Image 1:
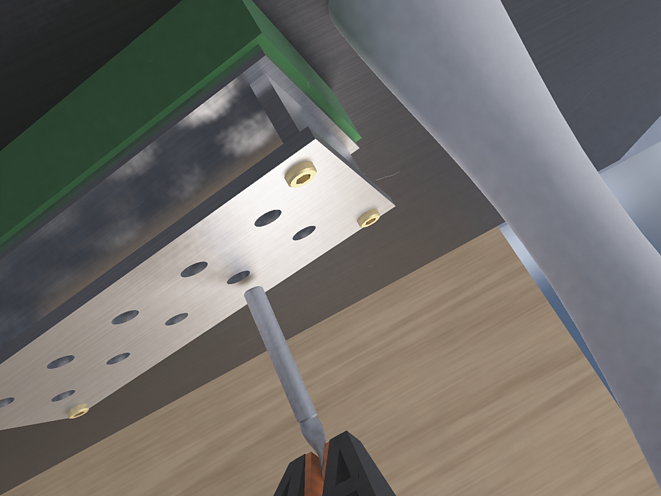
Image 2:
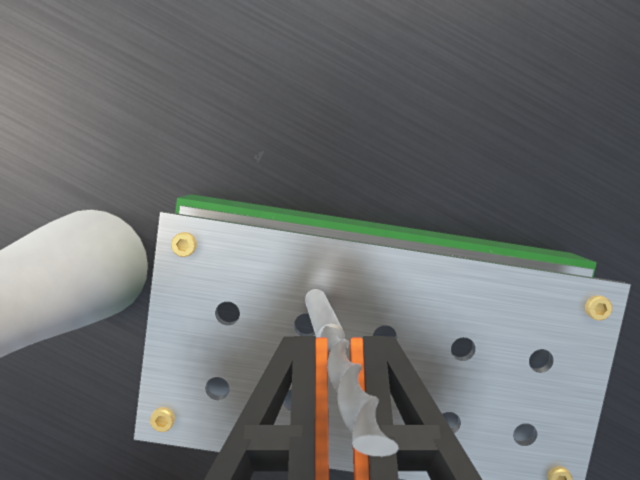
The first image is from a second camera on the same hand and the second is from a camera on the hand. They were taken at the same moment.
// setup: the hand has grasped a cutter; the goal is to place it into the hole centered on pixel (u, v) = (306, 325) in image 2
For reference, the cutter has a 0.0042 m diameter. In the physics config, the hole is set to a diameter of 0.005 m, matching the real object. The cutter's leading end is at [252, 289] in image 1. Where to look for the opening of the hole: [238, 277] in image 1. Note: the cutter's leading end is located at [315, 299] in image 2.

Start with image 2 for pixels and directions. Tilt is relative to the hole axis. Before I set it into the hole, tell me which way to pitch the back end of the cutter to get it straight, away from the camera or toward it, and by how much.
Away from the camera by 2.5°
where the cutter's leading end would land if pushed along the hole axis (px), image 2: [315, 297]
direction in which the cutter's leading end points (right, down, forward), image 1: [-0.41, -0.89, 0.22]
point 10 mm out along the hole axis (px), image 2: [304, 341]
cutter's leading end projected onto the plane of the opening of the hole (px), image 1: [248, 282]
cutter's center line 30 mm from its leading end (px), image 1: [312, 428]
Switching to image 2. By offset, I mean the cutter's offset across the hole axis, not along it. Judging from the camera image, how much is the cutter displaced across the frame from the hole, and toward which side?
1.3 mm toward the right
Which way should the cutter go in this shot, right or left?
It should go left.
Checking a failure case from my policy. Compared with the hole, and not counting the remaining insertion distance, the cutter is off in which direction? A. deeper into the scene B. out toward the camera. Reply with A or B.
B
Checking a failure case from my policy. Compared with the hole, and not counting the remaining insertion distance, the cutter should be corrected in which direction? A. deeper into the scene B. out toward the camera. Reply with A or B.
A
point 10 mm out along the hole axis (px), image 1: [261, 321]
